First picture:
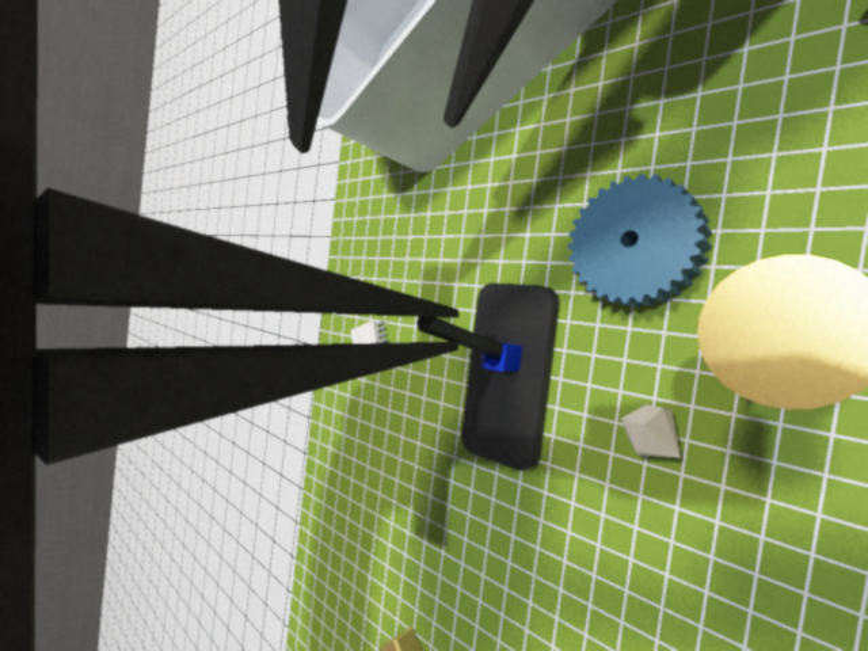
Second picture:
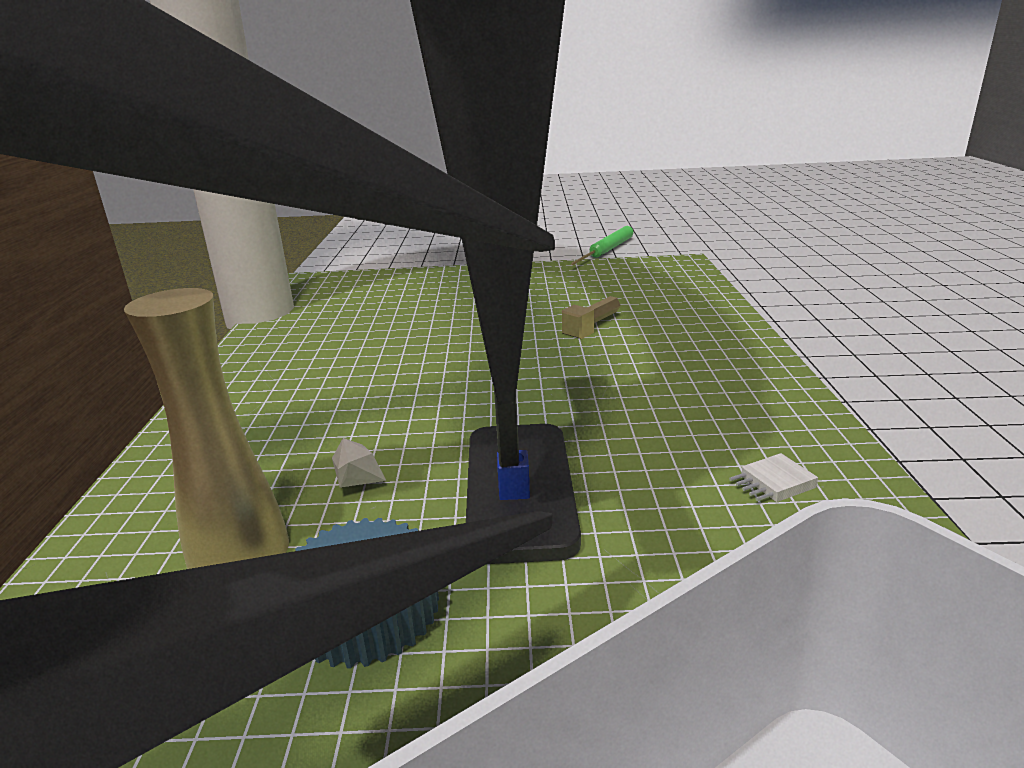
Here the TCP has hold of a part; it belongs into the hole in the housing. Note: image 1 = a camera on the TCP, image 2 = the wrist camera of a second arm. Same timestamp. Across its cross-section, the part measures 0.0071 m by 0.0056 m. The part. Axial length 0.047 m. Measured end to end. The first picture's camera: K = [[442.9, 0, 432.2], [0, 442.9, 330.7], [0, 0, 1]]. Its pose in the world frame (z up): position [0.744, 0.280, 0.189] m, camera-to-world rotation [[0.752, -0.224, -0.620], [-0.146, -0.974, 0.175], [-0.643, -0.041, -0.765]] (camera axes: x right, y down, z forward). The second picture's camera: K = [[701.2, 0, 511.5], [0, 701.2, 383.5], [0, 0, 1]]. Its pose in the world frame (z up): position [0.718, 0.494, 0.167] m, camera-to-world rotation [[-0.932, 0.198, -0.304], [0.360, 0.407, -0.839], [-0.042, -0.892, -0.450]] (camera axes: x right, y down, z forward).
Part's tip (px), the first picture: (496, 348)
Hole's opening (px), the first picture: (493, 356)
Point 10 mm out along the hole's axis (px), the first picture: (479, 356)
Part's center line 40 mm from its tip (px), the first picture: (436, 326)
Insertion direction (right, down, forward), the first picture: [0.64, 0.04, 0.76]
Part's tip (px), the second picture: (509, 462)
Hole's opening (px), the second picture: (512, 458)
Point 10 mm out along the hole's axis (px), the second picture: (511, 433)
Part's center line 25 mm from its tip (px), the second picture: (505, 406)
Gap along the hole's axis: 0.6 mm
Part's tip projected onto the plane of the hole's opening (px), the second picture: (509, 463)
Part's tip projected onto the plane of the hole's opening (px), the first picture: (496, 348)
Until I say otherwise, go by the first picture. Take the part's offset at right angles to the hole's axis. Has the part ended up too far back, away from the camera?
No
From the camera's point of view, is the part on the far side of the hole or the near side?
The near side
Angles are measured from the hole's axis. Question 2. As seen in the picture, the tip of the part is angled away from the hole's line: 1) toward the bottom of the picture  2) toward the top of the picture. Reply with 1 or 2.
1
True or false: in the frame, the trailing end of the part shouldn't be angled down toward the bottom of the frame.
False
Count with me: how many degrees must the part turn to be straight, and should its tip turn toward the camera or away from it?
2 degrees, toward the camera.
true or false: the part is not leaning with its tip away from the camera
false
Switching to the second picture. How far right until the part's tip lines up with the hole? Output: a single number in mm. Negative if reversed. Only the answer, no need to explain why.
1.3
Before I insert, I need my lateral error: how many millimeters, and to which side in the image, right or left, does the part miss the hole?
1.3 mm, left
